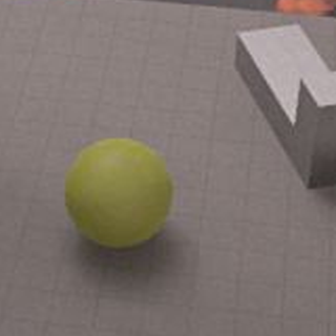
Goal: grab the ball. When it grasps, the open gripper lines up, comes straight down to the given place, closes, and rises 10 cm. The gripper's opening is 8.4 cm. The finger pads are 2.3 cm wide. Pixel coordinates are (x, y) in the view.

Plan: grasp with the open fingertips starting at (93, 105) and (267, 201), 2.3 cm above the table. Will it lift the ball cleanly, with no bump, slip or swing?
No
